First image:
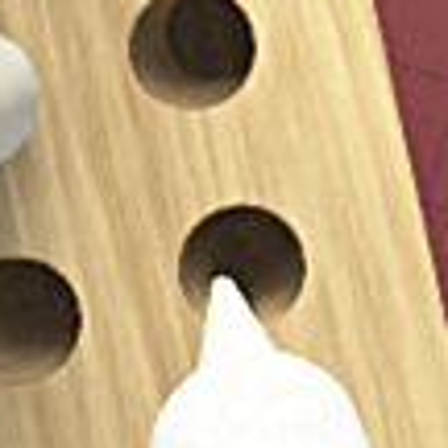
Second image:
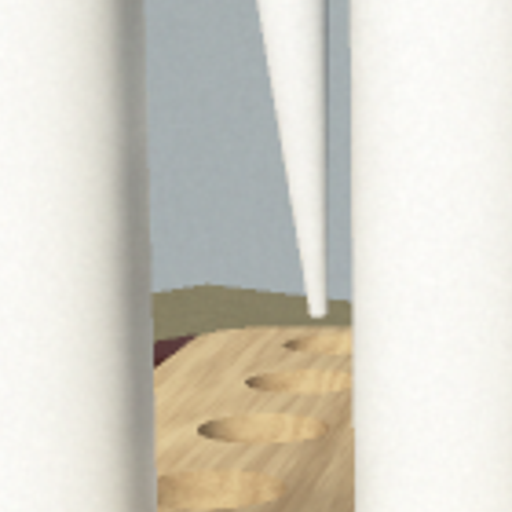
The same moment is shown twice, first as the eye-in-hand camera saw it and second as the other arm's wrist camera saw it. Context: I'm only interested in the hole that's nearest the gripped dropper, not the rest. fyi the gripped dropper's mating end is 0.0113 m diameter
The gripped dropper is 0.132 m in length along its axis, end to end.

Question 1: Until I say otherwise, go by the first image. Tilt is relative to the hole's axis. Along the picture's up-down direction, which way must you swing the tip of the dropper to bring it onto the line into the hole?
Downward
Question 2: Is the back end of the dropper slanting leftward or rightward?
It slants rightward.
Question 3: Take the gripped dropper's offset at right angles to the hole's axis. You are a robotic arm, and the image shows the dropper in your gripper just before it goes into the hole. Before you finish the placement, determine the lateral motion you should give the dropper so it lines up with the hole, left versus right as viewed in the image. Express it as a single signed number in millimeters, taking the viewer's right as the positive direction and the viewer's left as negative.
+1.9 mm
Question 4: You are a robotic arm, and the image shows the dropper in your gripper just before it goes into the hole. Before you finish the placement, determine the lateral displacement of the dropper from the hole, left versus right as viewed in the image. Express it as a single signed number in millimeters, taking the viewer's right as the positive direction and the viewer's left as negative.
-1.9 mm
